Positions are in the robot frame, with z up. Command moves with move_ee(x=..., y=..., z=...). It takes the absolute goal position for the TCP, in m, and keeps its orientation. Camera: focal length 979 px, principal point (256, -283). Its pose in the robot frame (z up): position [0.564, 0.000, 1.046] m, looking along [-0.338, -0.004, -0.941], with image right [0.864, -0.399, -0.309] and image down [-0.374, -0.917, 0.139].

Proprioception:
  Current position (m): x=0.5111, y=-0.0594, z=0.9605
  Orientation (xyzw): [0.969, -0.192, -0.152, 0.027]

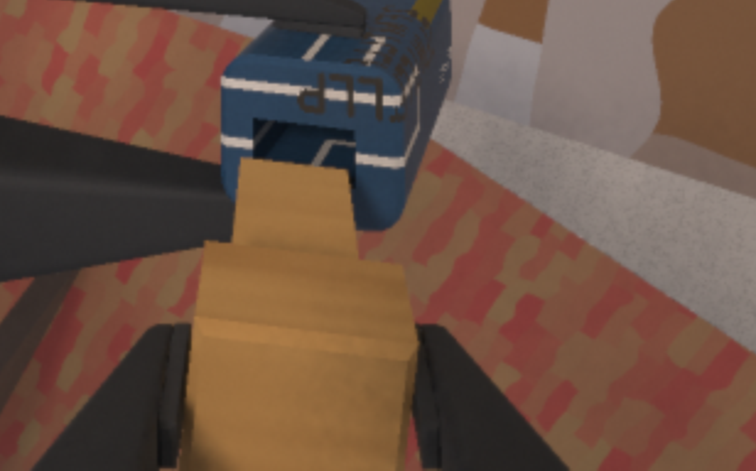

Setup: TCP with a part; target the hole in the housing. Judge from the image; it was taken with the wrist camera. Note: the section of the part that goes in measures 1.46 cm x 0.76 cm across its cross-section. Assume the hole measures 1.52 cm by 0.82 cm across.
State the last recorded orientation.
[0.969, -0.192, -0.152, 0.027]
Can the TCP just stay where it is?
move_ee(x=0.5111, y=-0.0594, z=0.9605)
